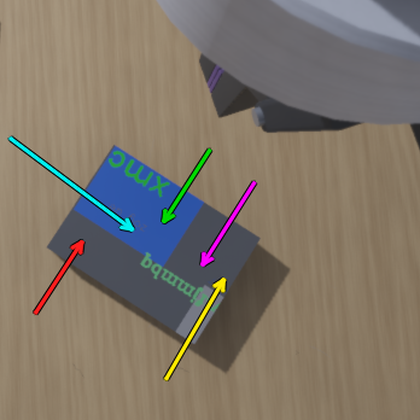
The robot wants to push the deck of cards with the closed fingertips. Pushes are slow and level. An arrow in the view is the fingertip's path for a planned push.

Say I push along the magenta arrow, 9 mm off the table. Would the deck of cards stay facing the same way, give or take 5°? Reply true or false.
false
